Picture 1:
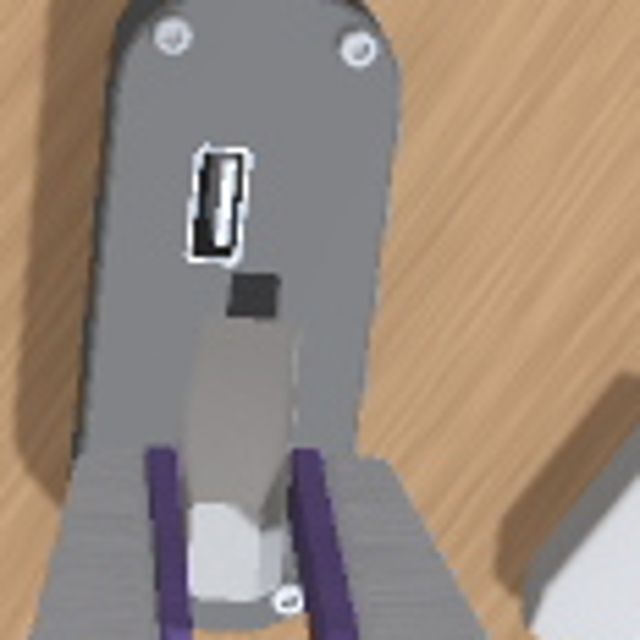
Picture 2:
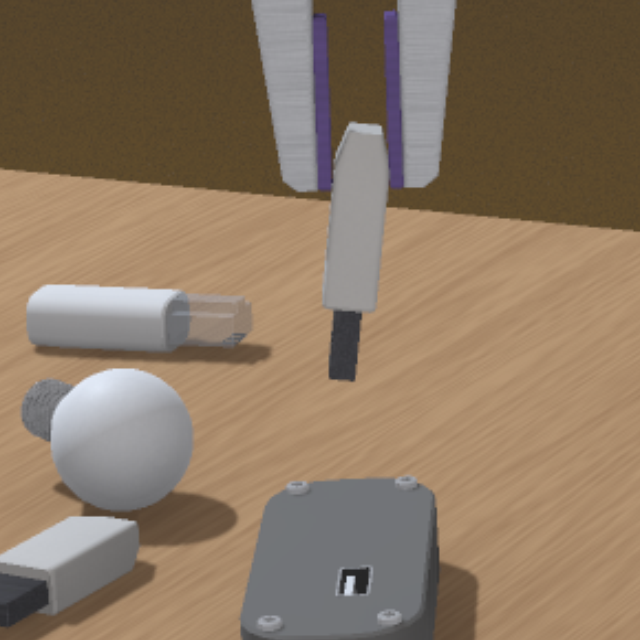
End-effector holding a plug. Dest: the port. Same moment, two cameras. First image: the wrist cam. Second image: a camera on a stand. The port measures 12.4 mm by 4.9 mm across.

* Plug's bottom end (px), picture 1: (253, 330)
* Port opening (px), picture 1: (218, 205)
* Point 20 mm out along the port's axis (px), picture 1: (236, 268)
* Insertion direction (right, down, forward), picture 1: [-0.01, -0.32, 0.95]
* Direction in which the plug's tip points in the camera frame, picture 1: [0.14, -0.38, 0.91]
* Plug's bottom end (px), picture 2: (341, 372)
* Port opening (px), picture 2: (354, 581)
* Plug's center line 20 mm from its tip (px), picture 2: (353, 255)
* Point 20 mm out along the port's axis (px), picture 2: (347, 469)
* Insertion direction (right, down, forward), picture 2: [0.04, 0.97, 0.22]
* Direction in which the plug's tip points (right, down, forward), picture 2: [-0.11, 0.98, 0.15]
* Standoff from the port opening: 37.2 mm
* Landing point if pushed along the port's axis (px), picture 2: (354, 581)
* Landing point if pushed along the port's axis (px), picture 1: (217, 204)
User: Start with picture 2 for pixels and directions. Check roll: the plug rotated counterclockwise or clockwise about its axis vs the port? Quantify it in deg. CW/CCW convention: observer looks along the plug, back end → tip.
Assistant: 3 degrees counterclockwise
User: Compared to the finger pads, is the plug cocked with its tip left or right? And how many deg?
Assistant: 7 degrees left
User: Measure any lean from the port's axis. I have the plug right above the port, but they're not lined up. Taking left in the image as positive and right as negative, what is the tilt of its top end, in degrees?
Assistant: -9°
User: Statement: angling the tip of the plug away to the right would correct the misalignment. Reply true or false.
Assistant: true
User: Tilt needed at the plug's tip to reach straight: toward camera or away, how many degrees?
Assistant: Away, 4°
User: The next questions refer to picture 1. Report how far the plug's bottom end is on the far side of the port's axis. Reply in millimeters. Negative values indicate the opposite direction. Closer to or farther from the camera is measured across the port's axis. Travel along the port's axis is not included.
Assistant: -0.1
